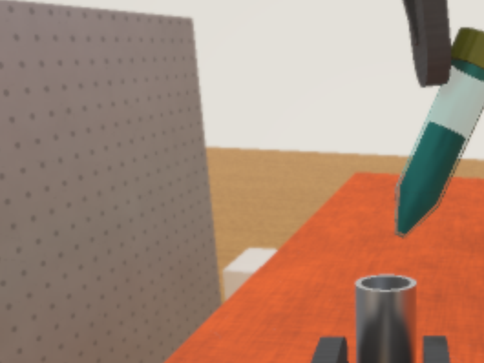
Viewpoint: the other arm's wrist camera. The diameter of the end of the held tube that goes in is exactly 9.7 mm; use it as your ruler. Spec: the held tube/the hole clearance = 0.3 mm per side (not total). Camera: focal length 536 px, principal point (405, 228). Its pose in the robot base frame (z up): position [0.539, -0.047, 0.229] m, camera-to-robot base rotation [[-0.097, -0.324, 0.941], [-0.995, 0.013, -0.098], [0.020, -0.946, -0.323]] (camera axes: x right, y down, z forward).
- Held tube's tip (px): (399, 235)
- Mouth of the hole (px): (385, 282)
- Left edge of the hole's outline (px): (361, 282)
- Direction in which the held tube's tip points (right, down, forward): [-0.41, 0.91, 0.10]
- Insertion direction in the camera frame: [0.00, 0.99, 0.17]
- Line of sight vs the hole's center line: 74 degrees
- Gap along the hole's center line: 9.6 mm
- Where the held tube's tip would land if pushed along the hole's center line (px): (399, 280)
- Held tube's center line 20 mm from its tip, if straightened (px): (399, 137)

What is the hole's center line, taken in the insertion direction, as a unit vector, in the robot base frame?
[-0.16, 0.00, -0.99]

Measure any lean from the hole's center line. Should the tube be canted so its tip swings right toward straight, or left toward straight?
Right

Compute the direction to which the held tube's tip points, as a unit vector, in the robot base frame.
[-0.16, 0.41, -0.90]

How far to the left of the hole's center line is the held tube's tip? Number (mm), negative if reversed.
-2.8

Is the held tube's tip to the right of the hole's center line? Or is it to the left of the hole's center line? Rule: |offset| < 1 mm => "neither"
Right

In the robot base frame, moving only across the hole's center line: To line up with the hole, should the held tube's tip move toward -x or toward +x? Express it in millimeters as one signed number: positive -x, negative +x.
1.1

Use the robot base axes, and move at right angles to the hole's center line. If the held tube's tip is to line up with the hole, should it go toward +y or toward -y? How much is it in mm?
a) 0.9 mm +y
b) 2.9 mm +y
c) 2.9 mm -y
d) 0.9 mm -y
b
